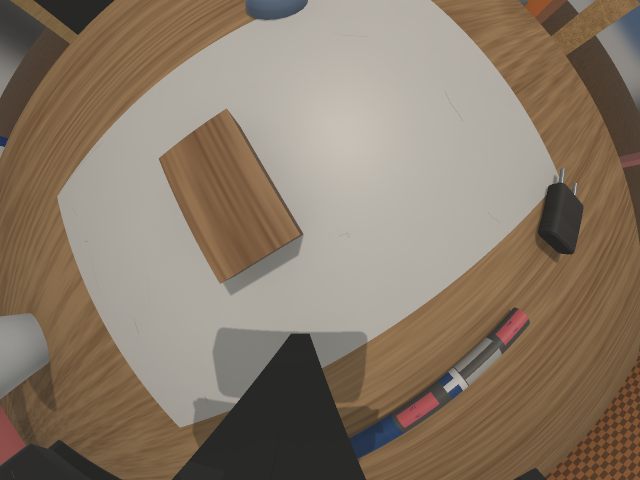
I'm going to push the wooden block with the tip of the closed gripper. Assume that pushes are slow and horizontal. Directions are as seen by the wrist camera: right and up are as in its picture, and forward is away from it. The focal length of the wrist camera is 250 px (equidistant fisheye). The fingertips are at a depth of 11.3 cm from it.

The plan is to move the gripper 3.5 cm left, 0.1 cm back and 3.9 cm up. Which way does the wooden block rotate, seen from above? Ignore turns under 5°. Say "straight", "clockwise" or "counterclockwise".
clockwise

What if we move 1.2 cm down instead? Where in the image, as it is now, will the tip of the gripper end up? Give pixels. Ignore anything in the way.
[301, 362]

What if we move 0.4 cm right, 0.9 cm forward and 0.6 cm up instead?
[309, 323]

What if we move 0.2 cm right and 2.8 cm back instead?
[302, 370]
